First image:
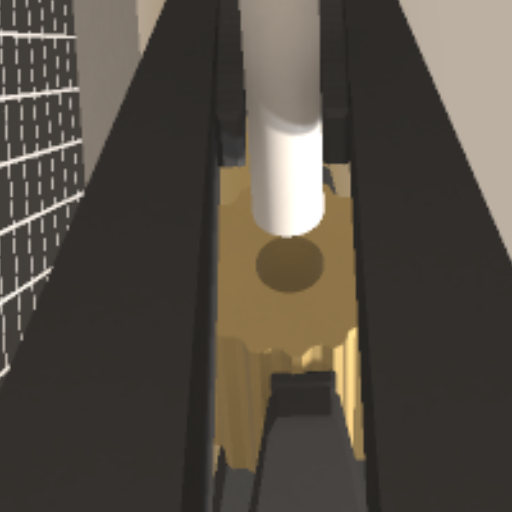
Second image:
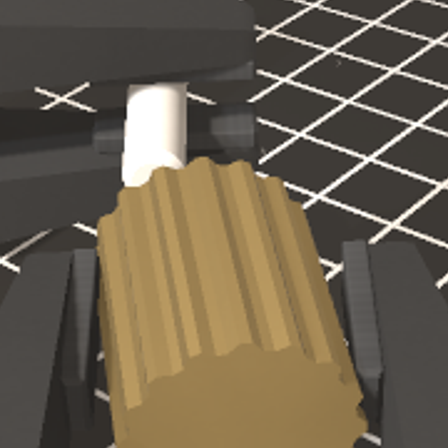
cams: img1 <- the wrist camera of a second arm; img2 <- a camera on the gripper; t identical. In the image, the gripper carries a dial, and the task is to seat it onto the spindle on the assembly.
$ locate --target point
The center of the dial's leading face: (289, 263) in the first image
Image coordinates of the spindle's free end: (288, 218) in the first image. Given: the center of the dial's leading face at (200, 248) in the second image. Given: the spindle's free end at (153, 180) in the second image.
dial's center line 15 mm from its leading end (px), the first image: (293, 353)
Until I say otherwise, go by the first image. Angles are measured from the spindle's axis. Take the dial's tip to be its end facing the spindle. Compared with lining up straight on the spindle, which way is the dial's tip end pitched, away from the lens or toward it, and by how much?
Toward the lens, 8°
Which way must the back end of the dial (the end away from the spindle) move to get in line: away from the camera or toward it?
Toward it
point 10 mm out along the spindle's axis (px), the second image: (150, 246)
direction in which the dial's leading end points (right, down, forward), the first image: [0.00, -0.70, -0.72]
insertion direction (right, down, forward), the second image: [-0.01, -0.64, 0.77]
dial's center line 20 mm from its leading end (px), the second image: (235, 405)
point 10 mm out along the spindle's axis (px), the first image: (291, 299)
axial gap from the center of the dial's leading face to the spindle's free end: 10 mm
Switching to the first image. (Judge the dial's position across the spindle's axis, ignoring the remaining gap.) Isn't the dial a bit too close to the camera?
No
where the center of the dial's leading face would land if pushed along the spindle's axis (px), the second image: (201, 180)
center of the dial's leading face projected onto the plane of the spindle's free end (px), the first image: (286, 181)
